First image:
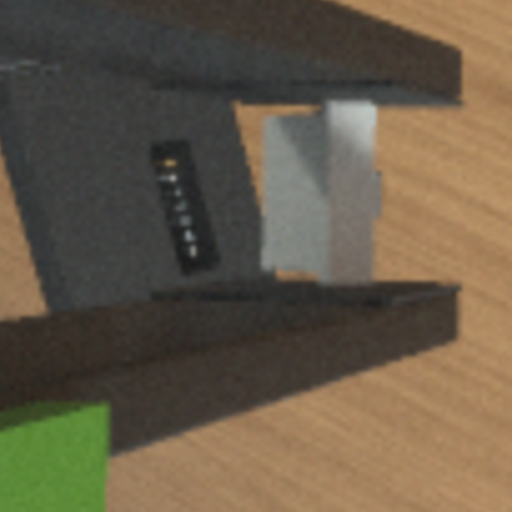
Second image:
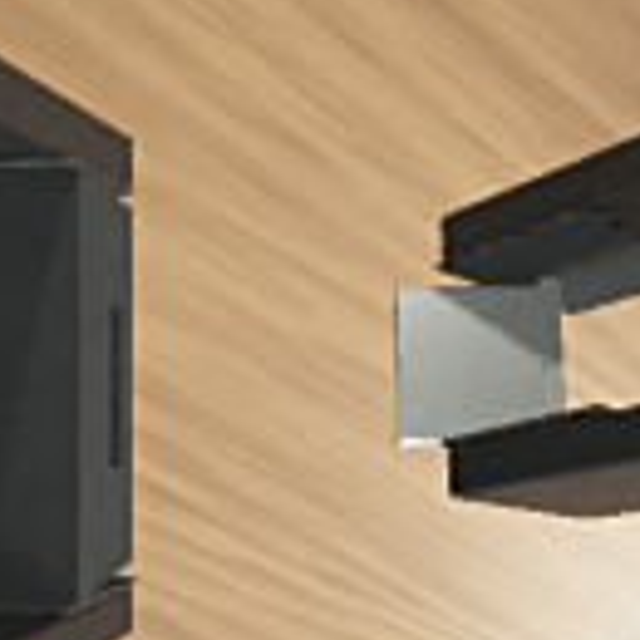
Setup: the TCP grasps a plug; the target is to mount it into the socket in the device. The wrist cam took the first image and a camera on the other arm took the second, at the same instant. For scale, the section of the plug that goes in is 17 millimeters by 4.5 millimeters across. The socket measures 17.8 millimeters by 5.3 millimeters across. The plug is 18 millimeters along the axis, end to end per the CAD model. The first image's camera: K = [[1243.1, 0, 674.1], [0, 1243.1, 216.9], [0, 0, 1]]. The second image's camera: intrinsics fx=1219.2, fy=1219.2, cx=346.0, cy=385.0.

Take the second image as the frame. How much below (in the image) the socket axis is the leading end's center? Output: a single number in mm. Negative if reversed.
-2.0
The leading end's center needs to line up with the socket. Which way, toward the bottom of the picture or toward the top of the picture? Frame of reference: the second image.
down
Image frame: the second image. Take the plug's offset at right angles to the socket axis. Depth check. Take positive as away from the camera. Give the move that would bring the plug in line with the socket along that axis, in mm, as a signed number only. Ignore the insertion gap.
-2.1
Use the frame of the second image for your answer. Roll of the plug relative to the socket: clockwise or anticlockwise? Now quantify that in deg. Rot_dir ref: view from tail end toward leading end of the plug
clockwise, 15°
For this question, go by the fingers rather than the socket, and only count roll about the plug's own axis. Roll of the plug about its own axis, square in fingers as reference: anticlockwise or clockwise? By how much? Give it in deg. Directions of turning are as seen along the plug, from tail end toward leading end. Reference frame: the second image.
0°
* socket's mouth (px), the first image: [184, 207]
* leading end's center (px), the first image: [281, 192]
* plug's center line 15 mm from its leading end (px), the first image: [339, 193]
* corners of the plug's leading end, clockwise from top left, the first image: [262, 116], [301, 118], [299, 266], [260, 267]
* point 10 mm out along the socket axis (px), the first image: [209, 209]
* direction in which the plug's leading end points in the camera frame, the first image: [-0.65, -0.02, 0.76]
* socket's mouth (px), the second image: [116, 385]
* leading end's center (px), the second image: [396, 366]
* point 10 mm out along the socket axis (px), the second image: [209, 385]
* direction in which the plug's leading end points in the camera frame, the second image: [-1.00, 0.00, -0.02]
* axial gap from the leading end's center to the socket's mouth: 30.0 mm
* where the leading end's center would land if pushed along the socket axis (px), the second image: [120, 366]
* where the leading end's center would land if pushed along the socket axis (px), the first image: [196, 188]
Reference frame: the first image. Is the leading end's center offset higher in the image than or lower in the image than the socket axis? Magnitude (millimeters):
higher, 2.6 mm
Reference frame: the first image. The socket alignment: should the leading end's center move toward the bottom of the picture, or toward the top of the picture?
down
